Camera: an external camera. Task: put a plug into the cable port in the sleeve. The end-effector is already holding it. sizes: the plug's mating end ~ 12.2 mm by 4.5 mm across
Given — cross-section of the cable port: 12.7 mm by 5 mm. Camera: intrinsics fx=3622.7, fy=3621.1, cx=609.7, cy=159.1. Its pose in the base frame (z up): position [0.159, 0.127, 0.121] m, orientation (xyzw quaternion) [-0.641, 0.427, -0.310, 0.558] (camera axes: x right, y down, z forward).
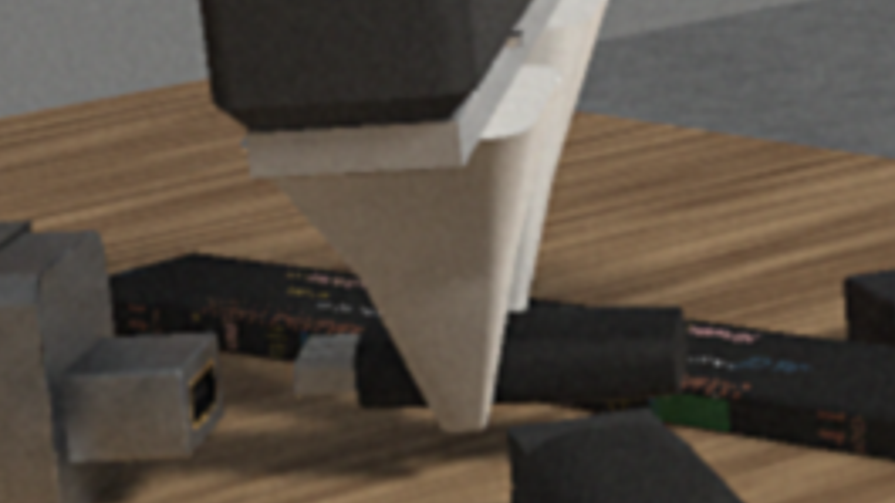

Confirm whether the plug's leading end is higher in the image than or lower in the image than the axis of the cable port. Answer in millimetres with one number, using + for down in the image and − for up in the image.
-3
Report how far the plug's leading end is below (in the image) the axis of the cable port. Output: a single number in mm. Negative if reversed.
-3
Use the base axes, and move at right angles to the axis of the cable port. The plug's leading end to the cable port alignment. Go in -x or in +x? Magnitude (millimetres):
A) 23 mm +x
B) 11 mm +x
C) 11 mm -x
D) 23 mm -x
C
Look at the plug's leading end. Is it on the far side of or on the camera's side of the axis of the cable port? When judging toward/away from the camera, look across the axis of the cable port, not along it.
far side
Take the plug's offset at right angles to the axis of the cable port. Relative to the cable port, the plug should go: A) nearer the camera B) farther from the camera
A
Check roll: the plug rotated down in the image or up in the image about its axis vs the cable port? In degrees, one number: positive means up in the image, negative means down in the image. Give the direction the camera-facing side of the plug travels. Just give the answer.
-5.0
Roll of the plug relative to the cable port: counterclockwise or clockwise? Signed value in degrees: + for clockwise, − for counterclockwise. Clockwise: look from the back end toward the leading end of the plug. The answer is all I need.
-5.0
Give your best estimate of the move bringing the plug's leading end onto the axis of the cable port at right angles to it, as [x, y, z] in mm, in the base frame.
[-10.7, -3.7, -0.2]
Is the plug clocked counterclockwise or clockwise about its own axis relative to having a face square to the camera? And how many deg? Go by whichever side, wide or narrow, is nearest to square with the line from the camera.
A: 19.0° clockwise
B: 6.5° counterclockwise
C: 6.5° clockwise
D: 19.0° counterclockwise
D
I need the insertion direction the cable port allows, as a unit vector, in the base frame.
[-0.33, 0.95, 0.00]
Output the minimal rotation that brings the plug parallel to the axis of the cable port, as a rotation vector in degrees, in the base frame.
[0, 0, -1]
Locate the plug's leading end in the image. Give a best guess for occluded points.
(303, 365)
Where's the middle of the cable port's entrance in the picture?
(203, 394)
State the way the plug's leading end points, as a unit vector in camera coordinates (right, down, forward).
[-0.99, 0.05, 0.12]
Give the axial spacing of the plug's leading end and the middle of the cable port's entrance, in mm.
10 mm
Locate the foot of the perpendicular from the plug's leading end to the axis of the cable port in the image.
(284, 390)
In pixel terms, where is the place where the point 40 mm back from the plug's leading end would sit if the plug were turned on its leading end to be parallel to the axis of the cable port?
(616, 351)
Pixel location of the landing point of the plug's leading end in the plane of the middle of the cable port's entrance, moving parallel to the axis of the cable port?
(224, 369)
